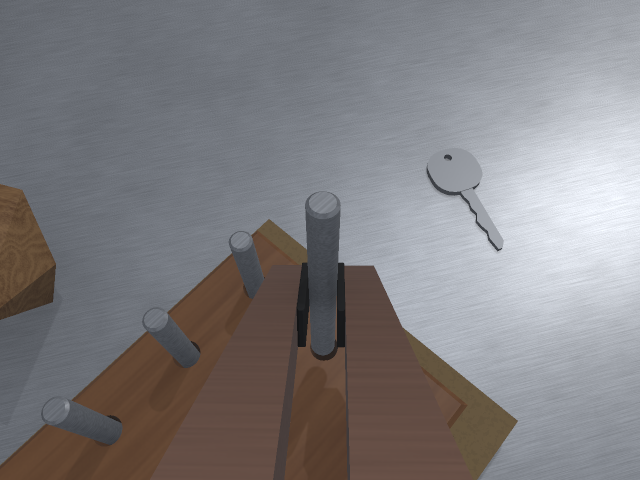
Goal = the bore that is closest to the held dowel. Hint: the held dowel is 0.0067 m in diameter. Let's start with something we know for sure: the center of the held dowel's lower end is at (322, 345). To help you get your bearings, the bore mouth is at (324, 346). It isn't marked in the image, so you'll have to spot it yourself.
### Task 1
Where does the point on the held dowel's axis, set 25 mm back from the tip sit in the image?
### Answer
(322, 303)
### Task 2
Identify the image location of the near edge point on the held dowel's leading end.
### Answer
(323, 353)
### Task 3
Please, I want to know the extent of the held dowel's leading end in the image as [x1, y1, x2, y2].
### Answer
[313, 336, 331, 353]
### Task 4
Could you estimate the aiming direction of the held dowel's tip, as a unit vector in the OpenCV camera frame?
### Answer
[0.00, 0.59, 0.81]
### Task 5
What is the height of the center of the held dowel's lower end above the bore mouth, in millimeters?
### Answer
13.7
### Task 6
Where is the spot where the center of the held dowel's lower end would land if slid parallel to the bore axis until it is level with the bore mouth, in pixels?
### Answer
(323, 358)
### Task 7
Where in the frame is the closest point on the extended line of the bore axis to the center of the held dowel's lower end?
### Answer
(323, 333)
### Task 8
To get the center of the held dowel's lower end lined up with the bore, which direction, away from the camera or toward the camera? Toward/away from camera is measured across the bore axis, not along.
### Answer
Away
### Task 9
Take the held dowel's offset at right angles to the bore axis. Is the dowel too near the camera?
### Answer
Yes
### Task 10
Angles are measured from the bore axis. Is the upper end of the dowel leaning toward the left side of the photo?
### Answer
No
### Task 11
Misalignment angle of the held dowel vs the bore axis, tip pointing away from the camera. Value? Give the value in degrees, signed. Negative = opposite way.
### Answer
-7
